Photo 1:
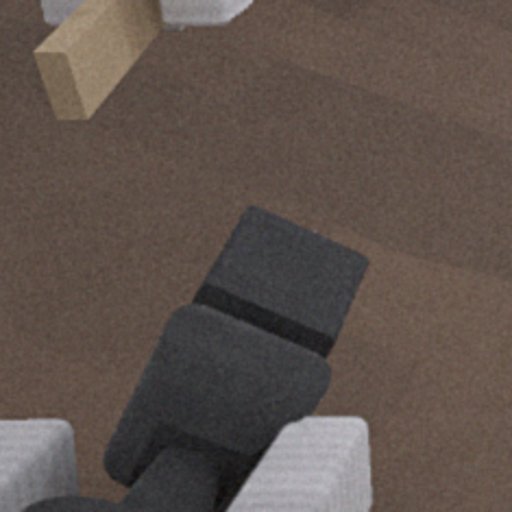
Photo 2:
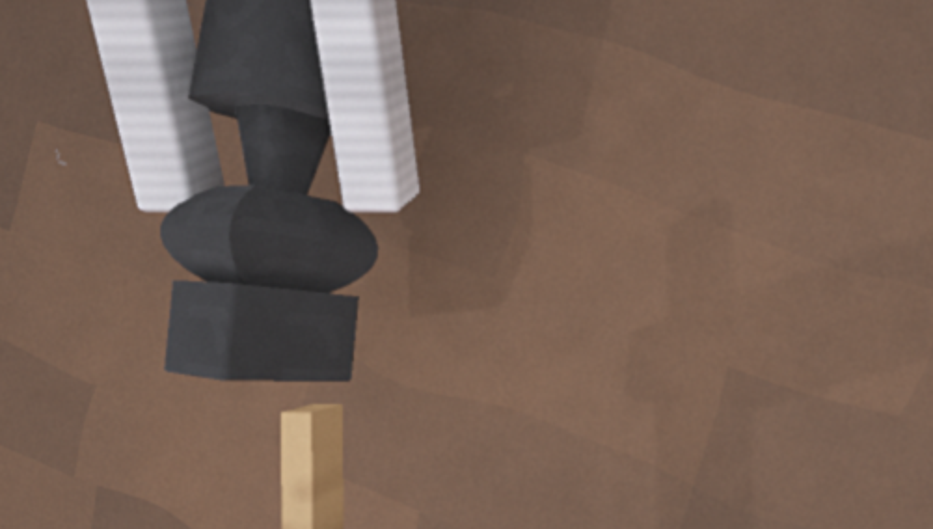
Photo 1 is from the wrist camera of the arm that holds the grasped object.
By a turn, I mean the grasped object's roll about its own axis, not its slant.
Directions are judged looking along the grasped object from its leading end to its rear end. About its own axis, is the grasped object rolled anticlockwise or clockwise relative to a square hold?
anticlockwise

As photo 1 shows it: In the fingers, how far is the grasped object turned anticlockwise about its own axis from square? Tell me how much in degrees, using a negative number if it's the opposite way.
-30.9

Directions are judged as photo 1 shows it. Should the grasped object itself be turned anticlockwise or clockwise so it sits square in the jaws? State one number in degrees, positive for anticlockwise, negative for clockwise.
+30.9
